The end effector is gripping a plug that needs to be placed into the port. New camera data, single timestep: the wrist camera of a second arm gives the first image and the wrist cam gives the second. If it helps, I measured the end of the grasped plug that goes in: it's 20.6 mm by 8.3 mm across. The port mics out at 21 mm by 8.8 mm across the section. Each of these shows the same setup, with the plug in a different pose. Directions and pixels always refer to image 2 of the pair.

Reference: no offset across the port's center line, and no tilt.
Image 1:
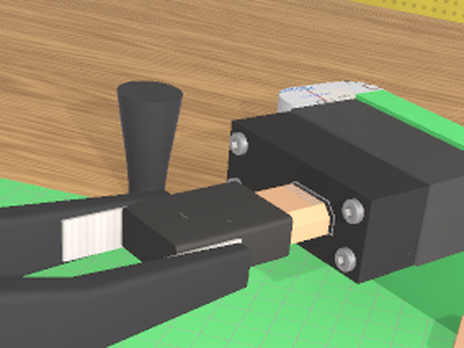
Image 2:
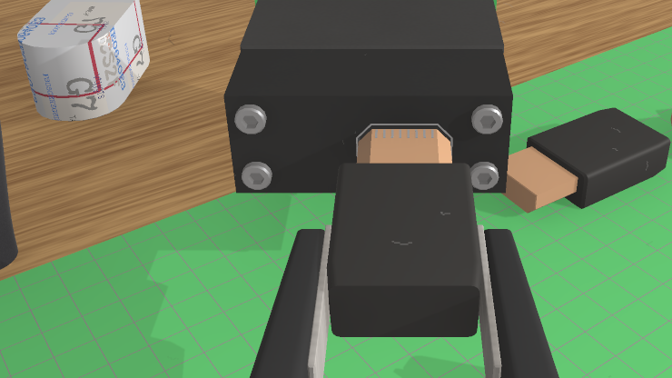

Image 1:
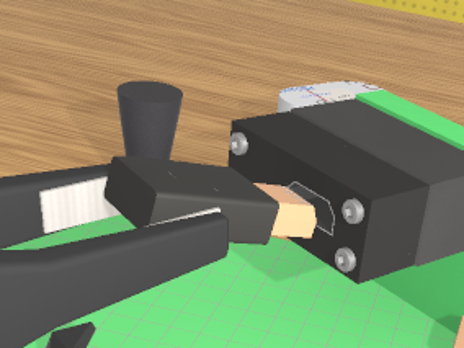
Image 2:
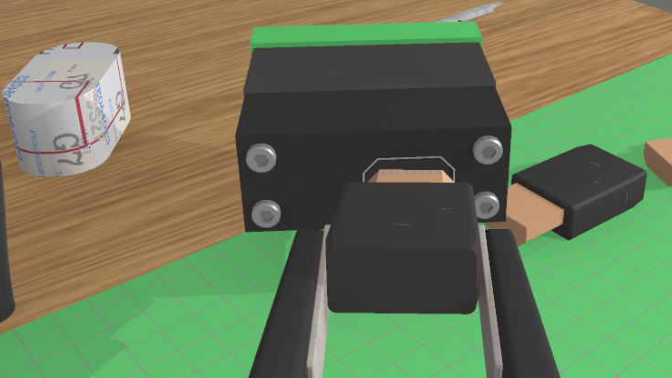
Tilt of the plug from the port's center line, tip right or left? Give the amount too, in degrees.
4.3 degrees right

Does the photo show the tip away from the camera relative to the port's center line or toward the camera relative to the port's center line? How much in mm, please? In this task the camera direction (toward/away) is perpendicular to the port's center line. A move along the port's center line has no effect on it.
0.1 mm away

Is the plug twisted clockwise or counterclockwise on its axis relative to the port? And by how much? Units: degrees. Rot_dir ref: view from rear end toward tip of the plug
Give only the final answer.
0.2 degrees counterclockwise

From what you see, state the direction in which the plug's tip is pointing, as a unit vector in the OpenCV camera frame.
[0.04, -0.23, 0.97]

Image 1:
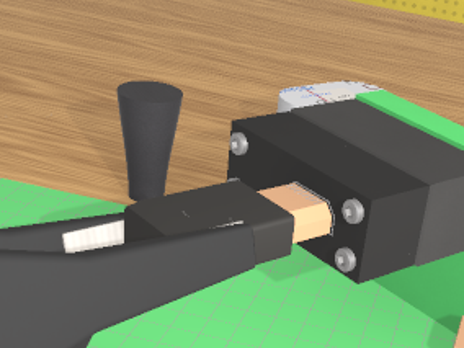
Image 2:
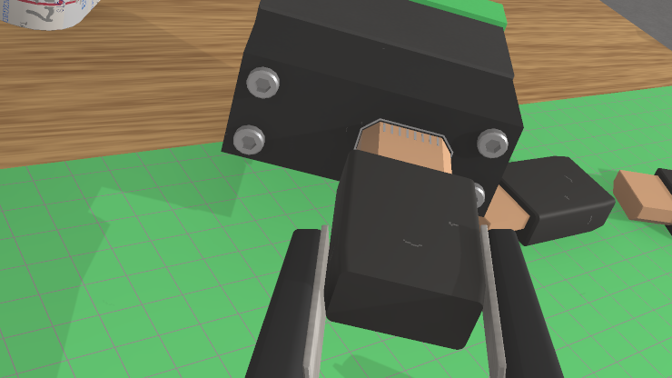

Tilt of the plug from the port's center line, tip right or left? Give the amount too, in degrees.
0.3 degrees right

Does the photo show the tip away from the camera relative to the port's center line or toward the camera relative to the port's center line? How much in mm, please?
0.1 mm toward

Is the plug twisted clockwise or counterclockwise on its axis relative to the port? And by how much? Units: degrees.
0.0 degrees

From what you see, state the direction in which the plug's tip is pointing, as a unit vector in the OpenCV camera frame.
[0.01, -0.52, 0.85]
